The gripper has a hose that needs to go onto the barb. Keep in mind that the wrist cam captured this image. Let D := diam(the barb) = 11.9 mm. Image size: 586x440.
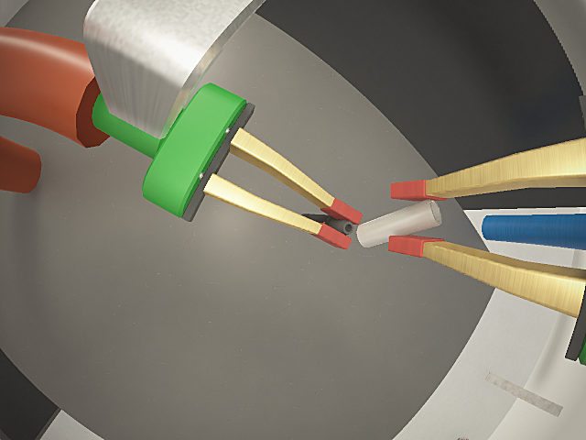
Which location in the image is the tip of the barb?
(348, 228)

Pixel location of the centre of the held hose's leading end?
(364, 236)

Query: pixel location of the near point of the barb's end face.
(343, 227)

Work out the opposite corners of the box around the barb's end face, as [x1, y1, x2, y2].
[343, 221, 353, 234]

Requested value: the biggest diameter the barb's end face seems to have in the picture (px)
13

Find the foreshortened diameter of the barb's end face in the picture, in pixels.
10

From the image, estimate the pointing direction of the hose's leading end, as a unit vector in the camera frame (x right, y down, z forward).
[-0.59, 0.30, 0.75]

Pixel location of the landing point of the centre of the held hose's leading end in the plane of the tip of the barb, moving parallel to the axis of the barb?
(350, 233)

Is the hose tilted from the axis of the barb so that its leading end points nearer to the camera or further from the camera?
nearer

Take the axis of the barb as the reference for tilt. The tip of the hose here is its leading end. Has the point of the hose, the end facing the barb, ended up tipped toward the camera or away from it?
Toward the camera

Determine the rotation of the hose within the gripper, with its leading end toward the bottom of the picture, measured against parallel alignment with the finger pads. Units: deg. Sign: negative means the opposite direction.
20

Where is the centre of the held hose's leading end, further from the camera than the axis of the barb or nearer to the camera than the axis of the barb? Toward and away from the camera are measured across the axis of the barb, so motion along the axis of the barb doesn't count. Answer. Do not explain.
further

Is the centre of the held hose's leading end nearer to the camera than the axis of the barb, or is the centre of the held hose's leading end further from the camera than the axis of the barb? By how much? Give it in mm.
2.6 mm further

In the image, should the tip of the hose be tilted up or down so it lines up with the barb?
up

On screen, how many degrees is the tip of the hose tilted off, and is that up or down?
22°, down
